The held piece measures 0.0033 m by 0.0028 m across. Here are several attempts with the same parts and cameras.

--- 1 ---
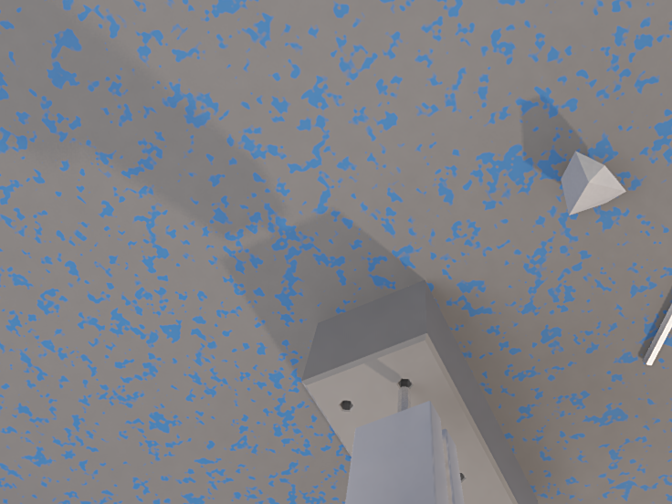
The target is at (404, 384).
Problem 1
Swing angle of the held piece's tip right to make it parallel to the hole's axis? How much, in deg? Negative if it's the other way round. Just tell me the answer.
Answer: 0

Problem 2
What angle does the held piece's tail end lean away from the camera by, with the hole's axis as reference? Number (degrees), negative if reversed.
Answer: 0

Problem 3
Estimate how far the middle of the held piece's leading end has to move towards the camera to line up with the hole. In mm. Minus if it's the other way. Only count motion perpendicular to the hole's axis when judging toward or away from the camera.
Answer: 0.0

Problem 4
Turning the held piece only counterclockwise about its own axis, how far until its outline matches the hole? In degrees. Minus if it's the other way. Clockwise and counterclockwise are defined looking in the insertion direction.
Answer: 0
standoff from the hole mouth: 2.5 mm

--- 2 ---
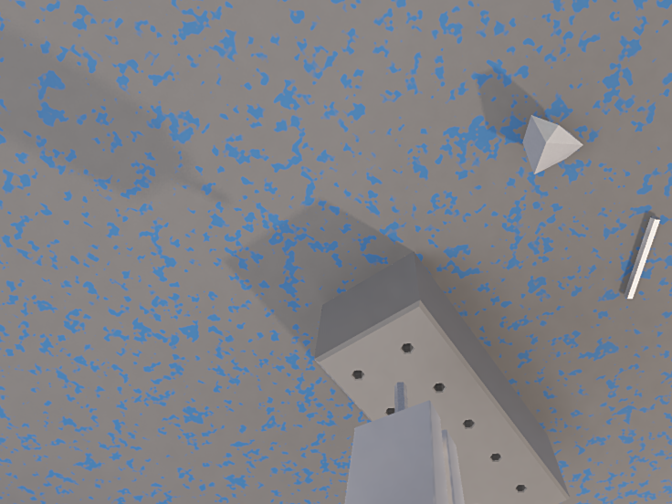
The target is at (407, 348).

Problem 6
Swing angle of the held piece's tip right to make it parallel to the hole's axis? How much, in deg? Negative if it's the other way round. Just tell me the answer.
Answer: -1

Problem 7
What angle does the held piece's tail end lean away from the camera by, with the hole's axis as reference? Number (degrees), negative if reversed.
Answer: 0

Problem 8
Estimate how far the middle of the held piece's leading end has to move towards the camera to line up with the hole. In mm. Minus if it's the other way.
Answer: -3.0

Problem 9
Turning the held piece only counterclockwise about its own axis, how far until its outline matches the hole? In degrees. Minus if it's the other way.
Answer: 2
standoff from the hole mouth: 19.1 mm

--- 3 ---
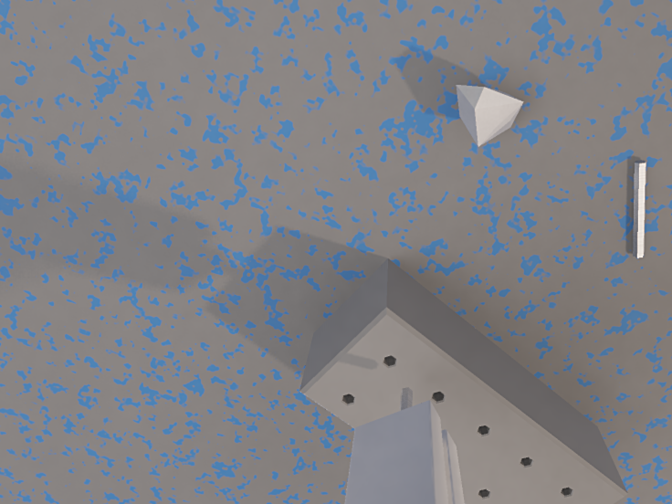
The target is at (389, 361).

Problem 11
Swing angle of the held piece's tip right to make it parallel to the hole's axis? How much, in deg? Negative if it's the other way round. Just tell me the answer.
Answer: -3

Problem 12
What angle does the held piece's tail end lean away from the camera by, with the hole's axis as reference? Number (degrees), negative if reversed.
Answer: -1

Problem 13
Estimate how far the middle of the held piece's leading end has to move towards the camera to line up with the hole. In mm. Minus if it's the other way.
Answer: 3.8

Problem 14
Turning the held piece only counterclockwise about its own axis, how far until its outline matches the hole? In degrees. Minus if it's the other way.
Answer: 4
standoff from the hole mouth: 7.9 mm

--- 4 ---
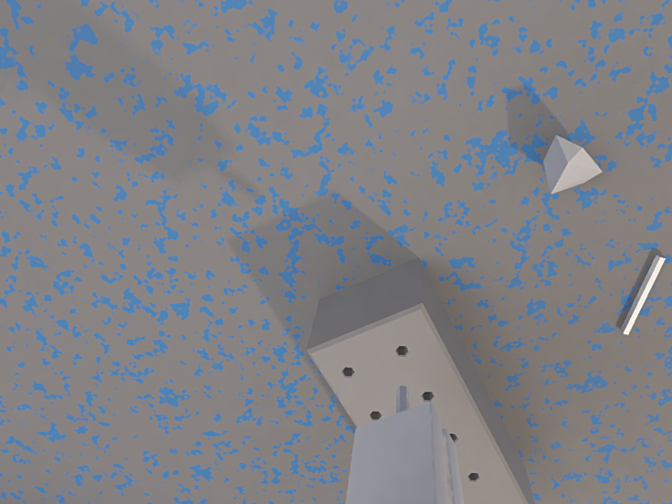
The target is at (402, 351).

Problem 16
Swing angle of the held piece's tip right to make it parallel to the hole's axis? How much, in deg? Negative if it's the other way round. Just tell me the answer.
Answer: 0

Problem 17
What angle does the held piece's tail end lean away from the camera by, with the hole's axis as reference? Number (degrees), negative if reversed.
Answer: 0

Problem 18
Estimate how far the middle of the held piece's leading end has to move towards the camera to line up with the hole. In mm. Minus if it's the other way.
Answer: 0.0

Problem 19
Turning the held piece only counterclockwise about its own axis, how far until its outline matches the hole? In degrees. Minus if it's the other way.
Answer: 0
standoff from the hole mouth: 17.0 mm

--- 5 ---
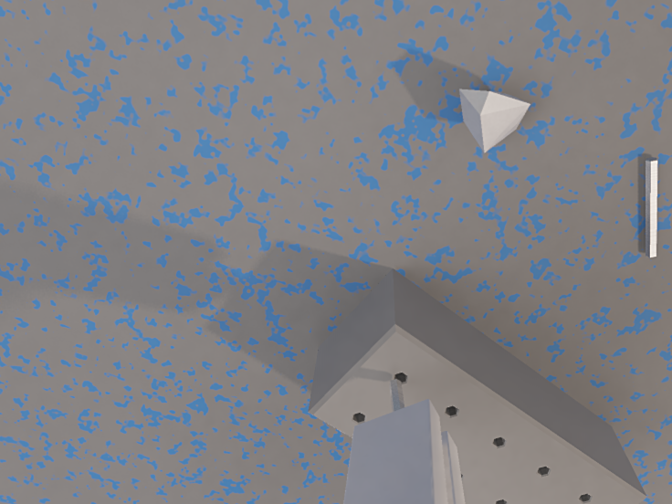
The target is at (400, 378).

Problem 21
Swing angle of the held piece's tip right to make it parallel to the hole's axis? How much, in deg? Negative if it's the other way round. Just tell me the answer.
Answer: 4

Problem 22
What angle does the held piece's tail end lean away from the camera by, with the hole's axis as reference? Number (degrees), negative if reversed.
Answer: 4

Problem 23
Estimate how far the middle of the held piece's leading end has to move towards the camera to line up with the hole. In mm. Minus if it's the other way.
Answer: -0.2

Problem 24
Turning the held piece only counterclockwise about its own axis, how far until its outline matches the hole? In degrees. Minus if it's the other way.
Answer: 1
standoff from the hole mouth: 1.8 mm

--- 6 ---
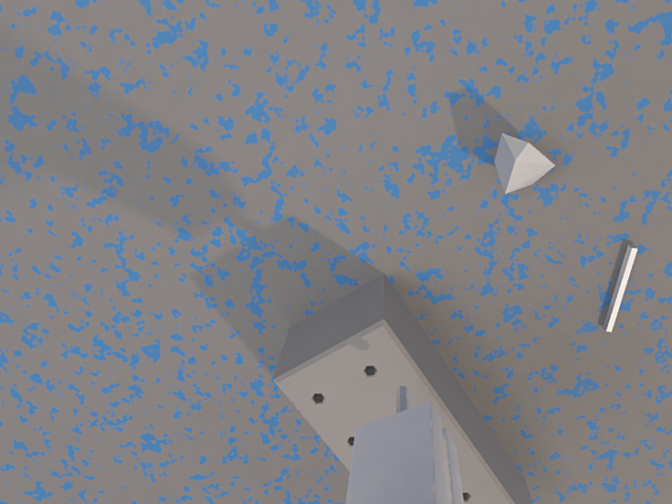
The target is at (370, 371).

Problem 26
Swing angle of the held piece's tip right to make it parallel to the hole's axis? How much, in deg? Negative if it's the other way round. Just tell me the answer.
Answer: -1

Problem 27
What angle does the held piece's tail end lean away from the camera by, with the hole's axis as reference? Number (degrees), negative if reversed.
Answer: 3

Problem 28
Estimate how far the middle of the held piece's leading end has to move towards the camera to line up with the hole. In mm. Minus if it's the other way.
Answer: -1.4

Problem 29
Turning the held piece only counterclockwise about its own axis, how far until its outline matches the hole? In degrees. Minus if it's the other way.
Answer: 6
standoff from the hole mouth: 10.3 mm

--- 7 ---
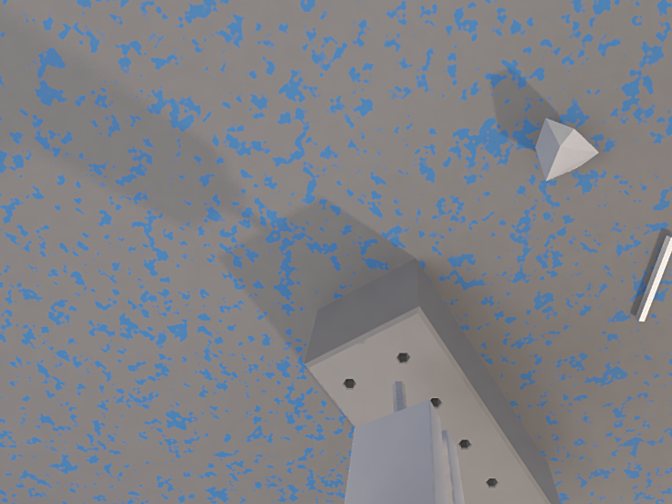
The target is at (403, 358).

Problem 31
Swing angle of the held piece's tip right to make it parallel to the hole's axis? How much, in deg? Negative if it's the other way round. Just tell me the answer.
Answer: 3

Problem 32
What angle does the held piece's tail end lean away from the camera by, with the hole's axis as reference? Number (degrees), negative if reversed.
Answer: 4

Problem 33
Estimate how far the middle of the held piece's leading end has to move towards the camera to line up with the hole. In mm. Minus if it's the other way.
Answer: 0.8

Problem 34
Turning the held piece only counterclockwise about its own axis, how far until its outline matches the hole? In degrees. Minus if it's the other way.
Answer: 0
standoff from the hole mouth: 10.3 mm

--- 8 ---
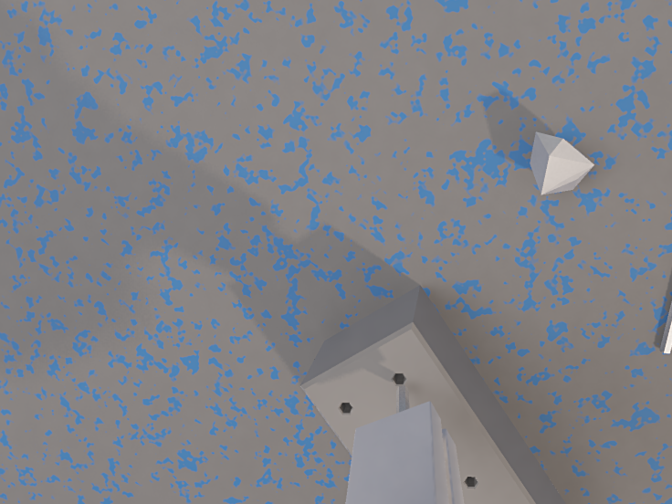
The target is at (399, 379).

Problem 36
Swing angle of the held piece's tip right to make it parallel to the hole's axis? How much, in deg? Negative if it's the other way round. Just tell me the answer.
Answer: 8

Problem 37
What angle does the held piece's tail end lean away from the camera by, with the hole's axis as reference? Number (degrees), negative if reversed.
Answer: 8

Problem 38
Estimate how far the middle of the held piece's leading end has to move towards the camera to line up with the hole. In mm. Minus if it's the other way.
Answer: 1.0

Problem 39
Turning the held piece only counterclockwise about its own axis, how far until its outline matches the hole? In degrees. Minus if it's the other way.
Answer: -2
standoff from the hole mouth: 3.1 mm
